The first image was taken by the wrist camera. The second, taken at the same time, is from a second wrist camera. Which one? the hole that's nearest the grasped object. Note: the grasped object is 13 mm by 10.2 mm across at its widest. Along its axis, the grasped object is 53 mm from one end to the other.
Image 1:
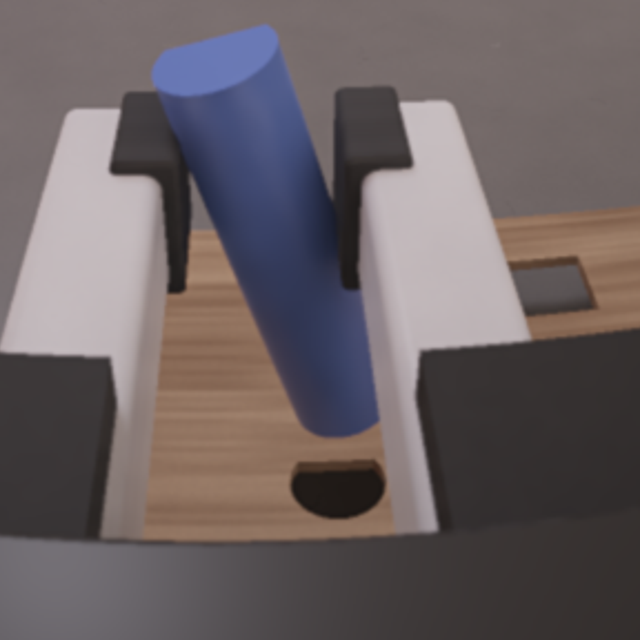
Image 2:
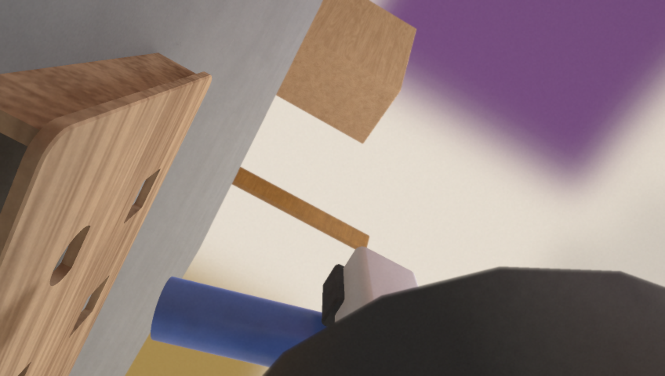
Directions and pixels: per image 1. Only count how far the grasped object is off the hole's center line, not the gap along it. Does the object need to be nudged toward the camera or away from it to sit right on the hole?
Away from it

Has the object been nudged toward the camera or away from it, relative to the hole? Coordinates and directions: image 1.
Toward it

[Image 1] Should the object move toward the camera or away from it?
away

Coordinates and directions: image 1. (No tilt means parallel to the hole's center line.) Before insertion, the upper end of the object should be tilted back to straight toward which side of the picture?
Right

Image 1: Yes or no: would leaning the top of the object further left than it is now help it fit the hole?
no

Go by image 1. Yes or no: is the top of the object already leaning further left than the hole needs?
yes

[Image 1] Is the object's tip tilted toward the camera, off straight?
No.

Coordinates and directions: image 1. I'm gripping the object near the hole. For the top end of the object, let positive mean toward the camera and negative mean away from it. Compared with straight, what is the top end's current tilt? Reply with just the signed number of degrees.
3
